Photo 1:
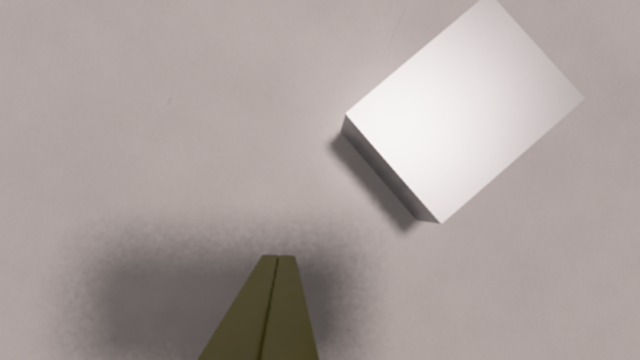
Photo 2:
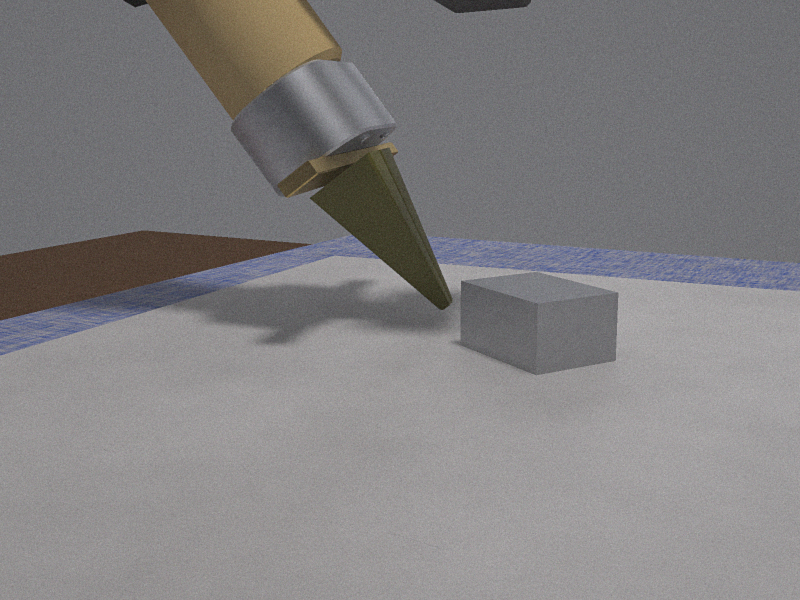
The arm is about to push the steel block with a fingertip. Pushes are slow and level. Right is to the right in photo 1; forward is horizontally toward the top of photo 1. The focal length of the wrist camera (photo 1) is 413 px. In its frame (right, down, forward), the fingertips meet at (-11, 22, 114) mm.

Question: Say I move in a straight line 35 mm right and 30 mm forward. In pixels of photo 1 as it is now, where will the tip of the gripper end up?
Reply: (405, 152)

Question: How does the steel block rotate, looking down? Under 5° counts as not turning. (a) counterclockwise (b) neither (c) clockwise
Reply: b

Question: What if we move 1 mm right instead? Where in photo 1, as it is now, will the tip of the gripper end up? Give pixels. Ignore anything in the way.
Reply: (282, 259)

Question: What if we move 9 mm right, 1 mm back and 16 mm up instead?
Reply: (312, 273)
